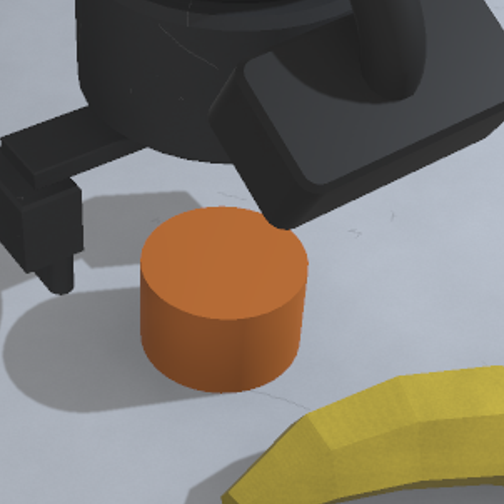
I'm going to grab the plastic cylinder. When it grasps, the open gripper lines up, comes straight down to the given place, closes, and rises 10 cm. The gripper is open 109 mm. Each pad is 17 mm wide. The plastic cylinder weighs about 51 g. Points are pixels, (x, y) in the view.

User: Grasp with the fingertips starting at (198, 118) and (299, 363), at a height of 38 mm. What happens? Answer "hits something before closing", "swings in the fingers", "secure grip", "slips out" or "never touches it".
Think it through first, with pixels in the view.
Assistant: Way in: clear.
Between the pads: nothing. They close 8 mm short of it.
Answer: never touches it
